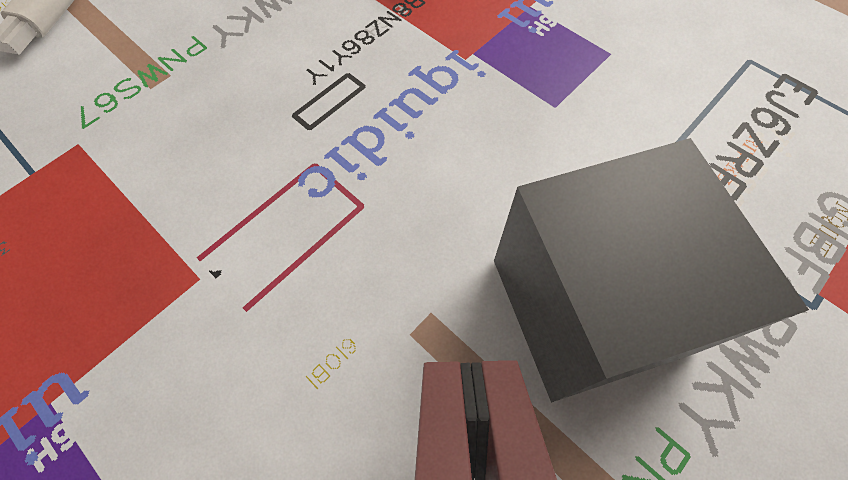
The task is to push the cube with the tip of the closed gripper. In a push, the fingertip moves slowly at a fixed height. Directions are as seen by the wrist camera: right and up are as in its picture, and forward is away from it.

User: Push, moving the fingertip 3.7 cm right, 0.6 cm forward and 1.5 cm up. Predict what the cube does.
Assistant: It slides, and turns counterclockwise by about 15° (seen from above).

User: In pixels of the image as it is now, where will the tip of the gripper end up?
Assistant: [602, 330]

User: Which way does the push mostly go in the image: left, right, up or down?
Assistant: right

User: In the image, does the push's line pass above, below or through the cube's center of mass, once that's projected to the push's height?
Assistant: Below it

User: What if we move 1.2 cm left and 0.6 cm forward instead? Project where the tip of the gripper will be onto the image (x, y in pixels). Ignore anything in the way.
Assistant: [423, 386]

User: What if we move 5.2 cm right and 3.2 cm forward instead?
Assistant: [619, 360]
